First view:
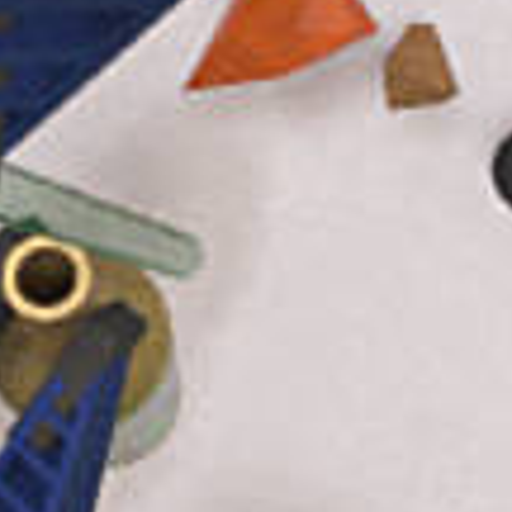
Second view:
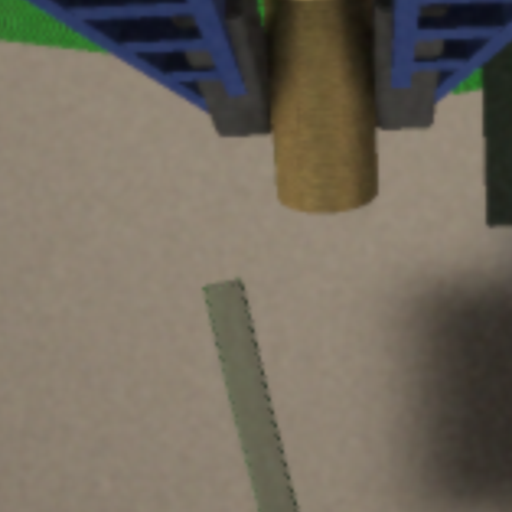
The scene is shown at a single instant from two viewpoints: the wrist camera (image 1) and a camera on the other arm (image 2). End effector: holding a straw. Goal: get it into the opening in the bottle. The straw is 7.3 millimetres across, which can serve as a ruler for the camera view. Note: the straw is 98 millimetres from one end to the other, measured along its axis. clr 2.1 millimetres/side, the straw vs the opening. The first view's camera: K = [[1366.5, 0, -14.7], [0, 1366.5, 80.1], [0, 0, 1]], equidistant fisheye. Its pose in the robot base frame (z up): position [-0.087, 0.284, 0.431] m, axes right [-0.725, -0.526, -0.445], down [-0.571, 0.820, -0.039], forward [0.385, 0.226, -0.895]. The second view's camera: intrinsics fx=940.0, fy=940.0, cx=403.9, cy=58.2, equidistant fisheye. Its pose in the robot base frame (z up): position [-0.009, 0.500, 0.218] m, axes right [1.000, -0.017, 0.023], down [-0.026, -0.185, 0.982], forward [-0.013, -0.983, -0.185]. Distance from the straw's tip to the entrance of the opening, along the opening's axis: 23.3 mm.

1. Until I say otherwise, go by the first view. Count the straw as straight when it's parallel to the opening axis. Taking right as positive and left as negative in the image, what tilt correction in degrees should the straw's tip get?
-21°
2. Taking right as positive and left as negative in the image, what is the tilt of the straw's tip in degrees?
21°
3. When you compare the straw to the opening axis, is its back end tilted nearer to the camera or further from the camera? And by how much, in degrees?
nearer, 1°
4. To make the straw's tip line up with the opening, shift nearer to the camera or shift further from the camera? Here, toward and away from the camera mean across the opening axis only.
further
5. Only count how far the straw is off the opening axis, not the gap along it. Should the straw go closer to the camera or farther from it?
Farther
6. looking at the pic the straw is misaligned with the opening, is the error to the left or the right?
to the right
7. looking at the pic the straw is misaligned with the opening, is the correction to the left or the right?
to the left
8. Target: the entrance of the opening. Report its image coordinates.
[46, 276]
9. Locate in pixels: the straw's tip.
[183, 256]
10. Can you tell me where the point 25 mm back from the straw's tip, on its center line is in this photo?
[117, 233]
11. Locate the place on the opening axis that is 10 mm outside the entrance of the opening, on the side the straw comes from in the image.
[38, 261]
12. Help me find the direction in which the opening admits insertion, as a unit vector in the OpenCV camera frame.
[0.17, 0.40, 0.90]
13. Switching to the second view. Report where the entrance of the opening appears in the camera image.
[328, 192]
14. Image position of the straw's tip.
[222, 284]
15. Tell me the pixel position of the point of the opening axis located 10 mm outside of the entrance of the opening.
[331, 251]
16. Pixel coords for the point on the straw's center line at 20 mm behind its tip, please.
[247, 392]
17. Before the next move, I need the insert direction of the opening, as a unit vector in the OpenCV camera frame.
[-0.03, -0.96, -0.27]
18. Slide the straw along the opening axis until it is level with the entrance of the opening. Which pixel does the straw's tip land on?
[208, 161]
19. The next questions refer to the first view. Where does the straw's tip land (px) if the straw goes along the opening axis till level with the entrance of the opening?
[187, 293]
